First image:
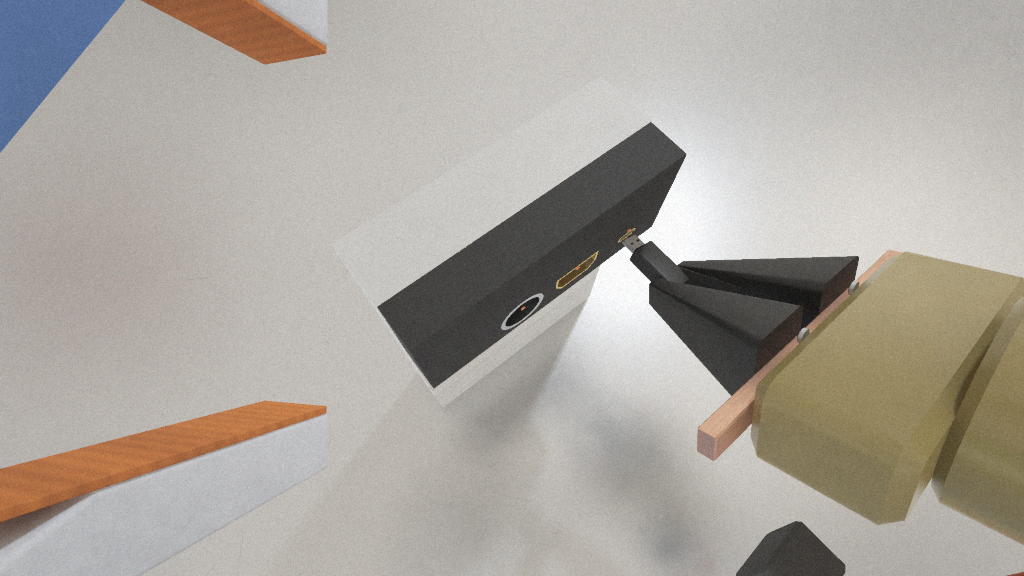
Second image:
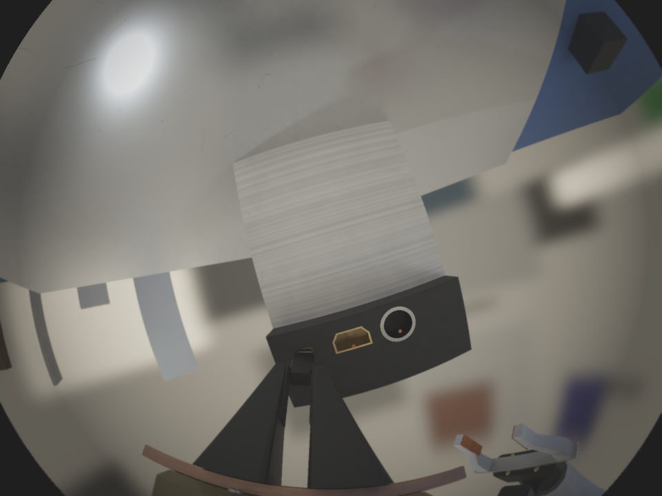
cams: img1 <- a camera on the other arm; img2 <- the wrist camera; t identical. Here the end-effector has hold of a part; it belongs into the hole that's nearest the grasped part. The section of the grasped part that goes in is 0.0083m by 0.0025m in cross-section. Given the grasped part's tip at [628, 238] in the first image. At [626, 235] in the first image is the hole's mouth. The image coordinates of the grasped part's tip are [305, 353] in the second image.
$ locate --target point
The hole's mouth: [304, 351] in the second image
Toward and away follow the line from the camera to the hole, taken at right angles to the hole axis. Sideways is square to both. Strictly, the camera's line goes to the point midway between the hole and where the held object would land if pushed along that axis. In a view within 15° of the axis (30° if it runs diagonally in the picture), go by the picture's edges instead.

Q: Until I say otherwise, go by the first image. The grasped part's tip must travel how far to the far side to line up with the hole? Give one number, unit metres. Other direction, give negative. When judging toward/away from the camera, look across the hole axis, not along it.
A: 0.0005

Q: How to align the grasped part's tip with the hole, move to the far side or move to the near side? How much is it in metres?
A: 0.0005 m to the far side

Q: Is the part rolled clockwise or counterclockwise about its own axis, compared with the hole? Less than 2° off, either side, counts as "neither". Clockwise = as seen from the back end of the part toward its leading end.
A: Clockwise

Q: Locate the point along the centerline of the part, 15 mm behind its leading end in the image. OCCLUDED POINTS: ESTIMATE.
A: [653, 263]

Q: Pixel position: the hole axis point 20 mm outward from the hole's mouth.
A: [659, 268]

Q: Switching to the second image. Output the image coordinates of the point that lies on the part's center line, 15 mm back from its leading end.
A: [303, 364]

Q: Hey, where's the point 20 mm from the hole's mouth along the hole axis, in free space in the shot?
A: [299, 366]

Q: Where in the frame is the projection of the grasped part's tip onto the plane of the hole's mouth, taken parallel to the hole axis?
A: [305, 351]

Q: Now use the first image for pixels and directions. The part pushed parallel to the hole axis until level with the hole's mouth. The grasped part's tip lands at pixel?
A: [625, 235]
